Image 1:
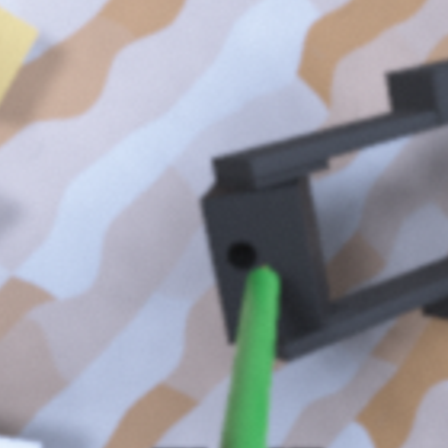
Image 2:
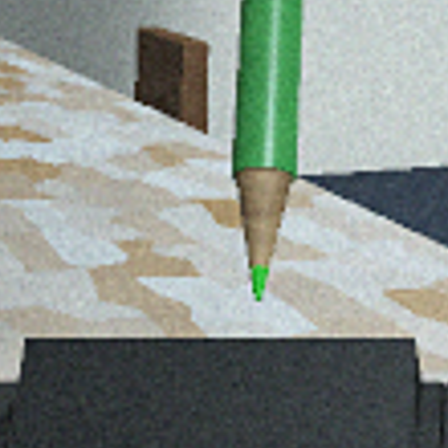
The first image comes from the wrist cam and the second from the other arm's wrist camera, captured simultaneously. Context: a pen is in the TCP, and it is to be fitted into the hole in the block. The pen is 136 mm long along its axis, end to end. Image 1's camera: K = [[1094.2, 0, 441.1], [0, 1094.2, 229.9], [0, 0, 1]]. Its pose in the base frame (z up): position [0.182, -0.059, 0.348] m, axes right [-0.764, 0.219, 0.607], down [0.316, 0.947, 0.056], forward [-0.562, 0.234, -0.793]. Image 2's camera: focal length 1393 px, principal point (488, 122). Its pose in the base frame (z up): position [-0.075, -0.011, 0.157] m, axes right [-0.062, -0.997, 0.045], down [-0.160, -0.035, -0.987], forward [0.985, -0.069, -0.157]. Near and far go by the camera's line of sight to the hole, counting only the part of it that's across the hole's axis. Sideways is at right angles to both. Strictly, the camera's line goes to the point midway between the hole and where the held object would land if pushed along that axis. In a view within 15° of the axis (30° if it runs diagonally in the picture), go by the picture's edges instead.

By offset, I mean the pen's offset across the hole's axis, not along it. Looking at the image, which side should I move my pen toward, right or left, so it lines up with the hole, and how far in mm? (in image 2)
Right, 2.9 mm
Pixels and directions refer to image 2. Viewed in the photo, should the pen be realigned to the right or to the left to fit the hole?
Right
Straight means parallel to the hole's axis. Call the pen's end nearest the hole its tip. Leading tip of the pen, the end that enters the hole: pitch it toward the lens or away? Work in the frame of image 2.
Toward the lens
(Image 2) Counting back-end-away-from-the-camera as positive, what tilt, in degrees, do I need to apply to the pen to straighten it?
5 degrees
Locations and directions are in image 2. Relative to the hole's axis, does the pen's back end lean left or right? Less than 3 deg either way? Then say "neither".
neither
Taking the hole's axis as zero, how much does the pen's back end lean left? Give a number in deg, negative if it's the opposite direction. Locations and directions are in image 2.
2
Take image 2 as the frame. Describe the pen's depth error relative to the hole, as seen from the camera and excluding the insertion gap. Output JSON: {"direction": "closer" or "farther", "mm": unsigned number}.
{"direction": "closer", "mm": 5.7}
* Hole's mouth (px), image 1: (242, 256)
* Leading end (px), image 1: (264, 267)
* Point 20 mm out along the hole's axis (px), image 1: (230, 278)
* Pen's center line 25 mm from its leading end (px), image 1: (260, 298)
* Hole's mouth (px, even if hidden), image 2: (279, 384)
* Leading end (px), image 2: (257, 299)
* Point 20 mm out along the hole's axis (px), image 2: (291, 212)
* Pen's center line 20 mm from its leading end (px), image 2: (266, 124)
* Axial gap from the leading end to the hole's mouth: 7.4 mm
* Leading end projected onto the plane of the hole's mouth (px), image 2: (252, 367)
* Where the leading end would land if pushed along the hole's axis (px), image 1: (267, 259)
